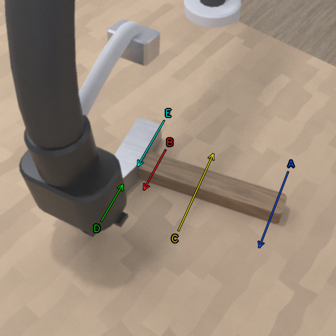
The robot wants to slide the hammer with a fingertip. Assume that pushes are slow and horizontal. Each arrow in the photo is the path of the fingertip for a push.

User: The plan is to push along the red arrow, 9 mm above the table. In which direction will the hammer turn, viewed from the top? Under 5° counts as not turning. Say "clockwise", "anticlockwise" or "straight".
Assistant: clockwise
